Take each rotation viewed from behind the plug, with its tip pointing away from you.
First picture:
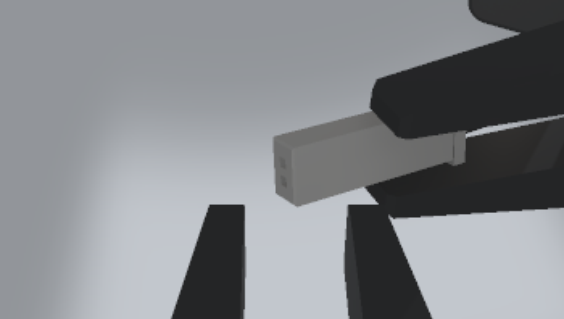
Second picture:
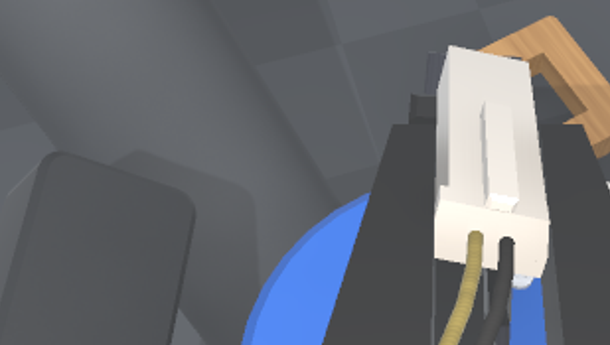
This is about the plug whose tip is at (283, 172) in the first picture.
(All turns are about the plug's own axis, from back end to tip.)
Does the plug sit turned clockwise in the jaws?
yes
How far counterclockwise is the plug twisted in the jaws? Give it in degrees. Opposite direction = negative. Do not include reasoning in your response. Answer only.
-14
